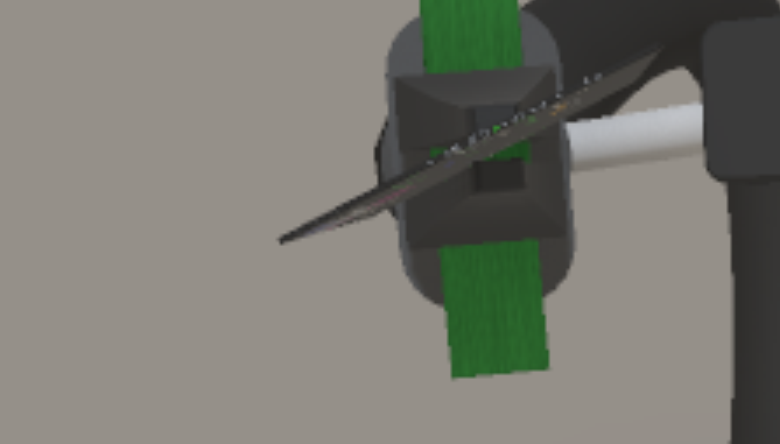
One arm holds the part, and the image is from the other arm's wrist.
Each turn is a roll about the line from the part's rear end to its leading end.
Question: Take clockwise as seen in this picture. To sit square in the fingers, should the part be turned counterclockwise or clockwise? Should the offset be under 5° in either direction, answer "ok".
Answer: Clockwise

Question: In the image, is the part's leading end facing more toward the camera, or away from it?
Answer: Toward

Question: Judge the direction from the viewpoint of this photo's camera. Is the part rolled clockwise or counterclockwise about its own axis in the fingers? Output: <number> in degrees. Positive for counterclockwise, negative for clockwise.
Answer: +22

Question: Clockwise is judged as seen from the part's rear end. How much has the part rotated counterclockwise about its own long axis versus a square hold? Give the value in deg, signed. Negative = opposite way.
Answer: -22

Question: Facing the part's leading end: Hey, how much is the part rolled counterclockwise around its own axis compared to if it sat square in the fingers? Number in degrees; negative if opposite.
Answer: +22
